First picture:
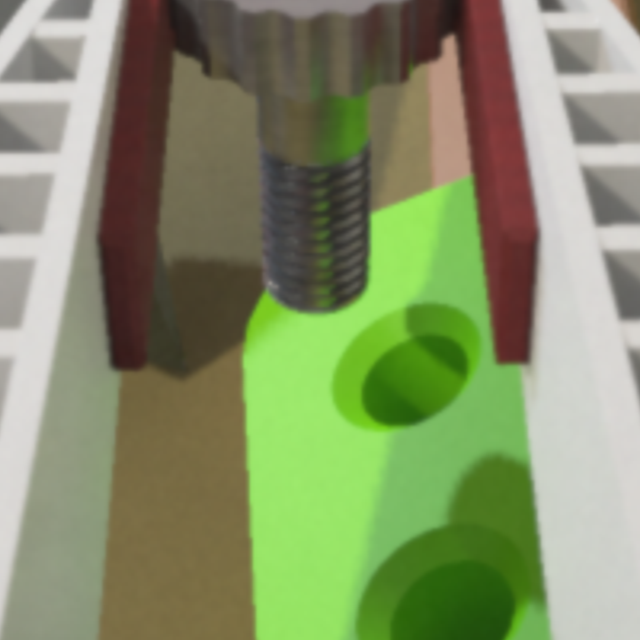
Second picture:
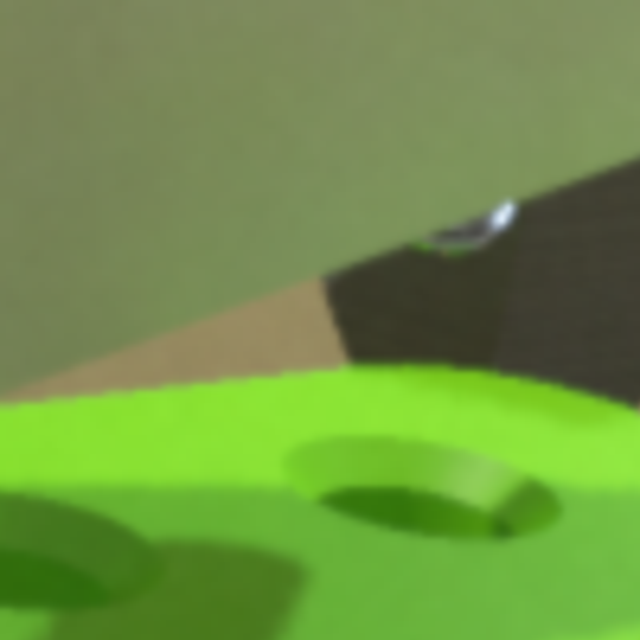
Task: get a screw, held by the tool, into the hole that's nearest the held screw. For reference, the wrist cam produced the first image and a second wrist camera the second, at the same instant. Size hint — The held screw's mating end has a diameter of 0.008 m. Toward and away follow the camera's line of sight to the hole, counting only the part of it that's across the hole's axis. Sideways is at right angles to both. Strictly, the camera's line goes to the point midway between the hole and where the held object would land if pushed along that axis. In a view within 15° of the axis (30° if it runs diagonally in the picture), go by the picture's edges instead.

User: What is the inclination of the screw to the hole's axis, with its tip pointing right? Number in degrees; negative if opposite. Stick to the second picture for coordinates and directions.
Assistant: -15.5

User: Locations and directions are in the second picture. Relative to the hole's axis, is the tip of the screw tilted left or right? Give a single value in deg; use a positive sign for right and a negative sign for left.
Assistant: -15.5

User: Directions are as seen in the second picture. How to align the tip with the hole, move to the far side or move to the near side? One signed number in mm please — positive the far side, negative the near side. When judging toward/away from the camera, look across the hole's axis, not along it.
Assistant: 0

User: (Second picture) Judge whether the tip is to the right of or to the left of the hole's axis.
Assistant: Left

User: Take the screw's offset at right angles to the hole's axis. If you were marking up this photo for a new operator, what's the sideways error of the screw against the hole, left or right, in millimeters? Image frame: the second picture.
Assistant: Left, 3 mm

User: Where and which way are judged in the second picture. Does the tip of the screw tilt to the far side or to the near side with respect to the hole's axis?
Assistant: Far side

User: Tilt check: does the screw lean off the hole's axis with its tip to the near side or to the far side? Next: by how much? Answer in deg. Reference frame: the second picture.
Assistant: Far side, 18.1°
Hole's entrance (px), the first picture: (405, 365)
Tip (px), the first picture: (317, 279)
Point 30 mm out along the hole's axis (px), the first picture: (237, 83)
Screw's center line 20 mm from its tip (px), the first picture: (313, 58)
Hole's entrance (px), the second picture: (422, 486)
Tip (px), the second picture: (414, 195)
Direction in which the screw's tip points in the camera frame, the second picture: [-0.49, 0.77, 0.40]
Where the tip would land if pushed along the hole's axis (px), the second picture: (356, 477)
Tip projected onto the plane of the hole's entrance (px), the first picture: (387, 395)
